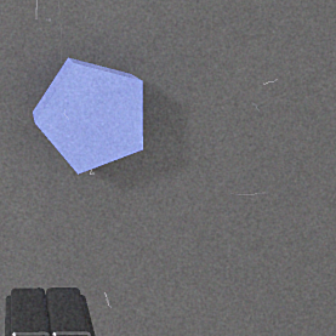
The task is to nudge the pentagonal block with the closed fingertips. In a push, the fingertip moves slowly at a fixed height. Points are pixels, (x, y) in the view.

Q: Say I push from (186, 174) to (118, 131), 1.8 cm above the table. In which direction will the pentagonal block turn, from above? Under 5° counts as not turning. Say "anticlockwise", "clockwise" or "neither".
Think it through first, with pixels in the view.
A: In the view, it goes mostly left.
The center of mass is at (90, 113).
The push's line passes through the center of mass.
Pushing left, through the center of mass, slides it with almost no turn.
Answer: neither
